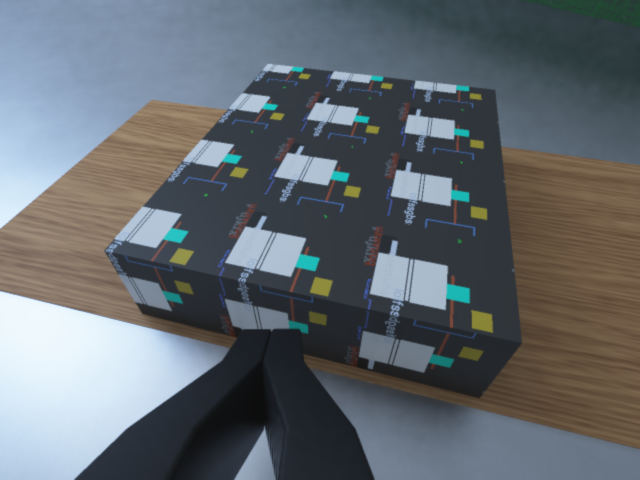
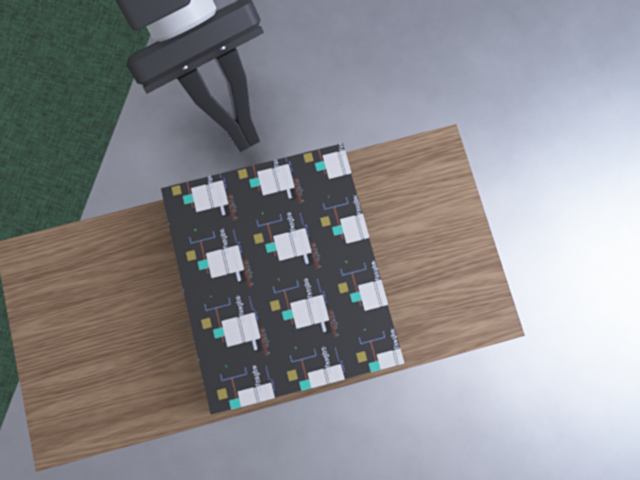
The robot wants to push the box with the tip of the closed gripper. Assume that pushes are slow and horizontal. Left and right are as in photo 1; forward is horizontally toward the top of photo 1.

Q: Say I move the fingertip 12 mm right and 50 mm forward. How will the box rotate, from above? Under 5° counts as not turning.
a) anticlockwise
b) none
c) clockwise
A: b

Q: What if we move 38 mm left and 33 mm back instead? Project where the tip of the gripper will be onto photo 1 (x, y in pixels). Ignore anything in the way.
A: [131, 467]

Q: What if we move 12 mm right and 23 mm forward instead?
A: [309, 304]

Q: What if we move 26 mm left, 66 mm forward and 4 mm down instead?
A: [229, 232]

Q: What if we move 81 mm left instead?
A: [39, 359]

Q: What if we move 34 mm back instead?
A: [262, 470]

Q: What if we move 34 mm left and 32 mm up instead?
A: [144, 307]

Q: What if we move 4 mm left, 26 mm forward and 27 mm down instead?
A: [273, 333]

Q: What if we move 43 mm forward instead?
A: [280, 265]
